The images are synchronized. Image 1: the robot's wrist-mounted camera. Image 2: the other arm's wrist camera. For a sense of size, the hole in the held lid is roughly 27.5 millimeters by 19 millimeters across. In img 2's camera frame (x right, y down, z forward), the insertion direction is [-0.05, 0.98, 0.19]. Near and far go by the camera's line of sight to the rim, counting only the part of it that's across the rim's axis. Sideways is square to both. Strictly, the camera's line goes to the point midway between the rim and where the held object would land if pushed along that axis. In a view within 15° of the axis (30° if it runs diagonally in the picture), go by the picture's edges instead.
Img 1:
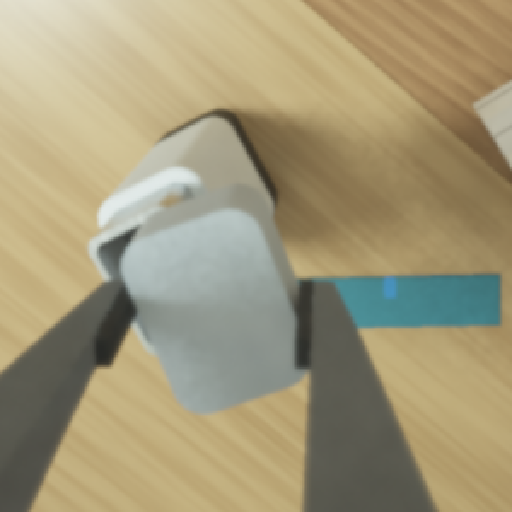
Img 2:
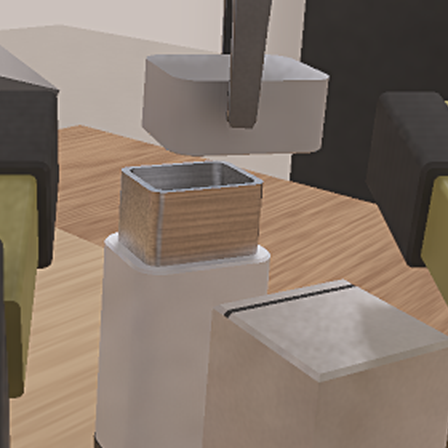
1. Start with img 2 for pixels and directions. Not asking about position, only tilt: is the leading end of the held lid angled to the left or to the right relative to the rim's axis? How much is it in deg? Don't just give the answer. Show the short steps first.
Leading end at [229, 137]
10 mm back along its center line: [234, 87]
If it were straight, that would be at [233, 86]
The difference has a component of 0.6 px to the right
At about 5.21 px/mm, that's 0.6 / 5.21 = 0.1 mm
Its tail end leans asin(0.1 / 10) = 1° that way, so its leading end points to the left
=> 1 degree left
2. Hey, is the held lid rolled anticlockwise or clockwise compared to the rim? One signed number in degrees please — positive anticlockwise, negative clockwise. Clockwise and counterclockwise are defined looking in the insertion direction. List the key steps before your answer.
Across its leading end, its midline runs from [153, 139] to [302, 134]
Matched to the rim, that would run from [157, 142] to [297, 132]
So it's rolled about 7° clockwise
=> -7
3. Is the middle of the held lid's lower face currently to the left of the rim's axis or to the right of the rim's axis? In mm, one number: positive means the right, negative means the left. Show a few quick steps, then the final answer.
Leading end at [229, 137], rim at [191, 175]
Gap along the axis ≈ 12.7 mm
Pushed straight on, it lands at [224, 199]
Its miss has a component of 34.5 px to the right
Scale that way ≈ 4.87 px/mm
Offset = 34.5 / 4.87 = 7.1 mm
=> 7.1
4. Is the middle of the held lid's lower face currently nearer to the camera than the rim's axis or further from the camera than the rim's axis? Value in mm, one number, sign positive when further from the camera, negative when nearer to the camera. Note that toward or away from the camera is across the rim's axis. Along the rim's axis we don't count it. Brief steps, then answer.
Img 2: leading end at [229, 137], rim at [191, 175]
Img 1: leading end at [226, 279], rim at [159, 282]
Let g be the gap along the axis, d the offset away from img 2's camera, and s the offset to the right in img 2
s ≈ 7.1 mm
In img 2 it looks 8.0 mm out along the axis: 0.96 g + 0.28 d - 0.01 s = 8.0
In img 1 it looks 10.0 mm across the axis (right is positive): -0.9 d - 0.43 s = 10.0
Solving: g = 12.6 mm, d = -14.5 mm
=> -14.5
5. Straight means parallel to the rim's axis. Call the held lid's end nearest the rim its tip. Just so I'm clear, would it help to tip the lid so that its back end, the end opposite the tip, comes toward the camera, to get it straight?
No
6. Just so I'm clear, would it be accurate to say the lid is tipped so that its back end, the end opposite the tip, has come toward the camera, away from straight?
Yes
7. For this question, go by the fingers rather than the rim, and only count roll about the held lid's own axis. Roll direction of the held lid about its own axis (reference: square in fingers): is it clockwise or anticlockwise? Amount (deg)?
20 degrees anticlockwise
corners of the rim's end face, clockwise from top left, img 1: [82, 243], [166, 201], [234, 321], [151, 360]
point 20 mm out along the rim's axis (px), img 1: [132, 330]
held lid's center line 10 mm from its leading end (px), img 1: [219, 303]
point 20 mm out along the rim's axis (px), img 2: [198, 83]
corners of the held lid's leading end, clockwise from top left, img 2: [135, 122], [276, 119], [330, 152], [173, 157]
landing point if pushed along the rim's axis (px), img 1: [236, 251]
